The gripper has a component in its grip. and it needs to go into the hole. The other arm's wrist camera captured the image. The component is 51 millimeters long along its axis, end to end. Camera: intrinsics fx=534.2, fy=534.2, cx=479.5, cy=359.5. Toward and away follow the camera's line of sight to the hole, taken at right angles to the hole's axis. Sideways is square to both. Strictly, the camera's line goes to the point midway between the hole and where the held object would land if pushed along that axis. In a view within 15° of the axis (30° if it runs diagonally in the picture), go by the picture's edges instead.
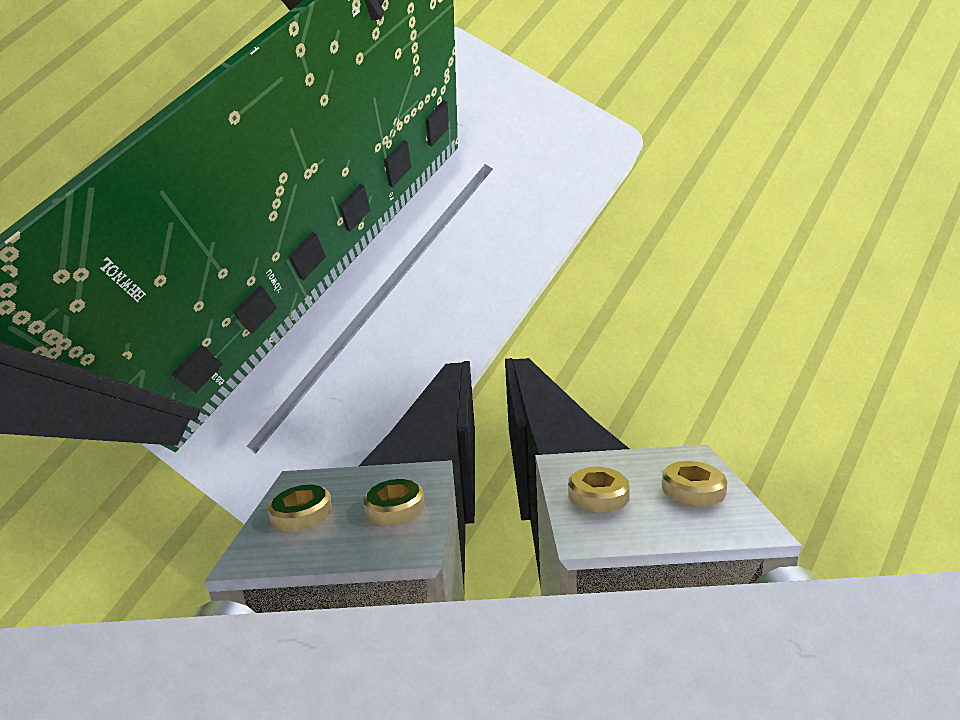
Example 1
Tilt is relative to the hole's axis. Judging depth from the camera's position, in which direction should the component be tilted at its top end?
Toward the camera's position
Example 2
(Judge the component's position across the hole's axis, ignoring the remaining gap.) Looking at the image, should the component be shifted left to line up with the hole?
No
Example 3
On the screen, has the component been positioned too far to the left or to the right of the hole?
It has been positioned too far to the left.
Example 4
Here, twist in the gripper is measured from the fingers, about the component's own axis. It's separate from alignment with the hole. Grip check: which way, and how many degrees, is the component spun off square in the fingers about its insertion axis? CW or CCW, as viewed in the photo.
CW 15°
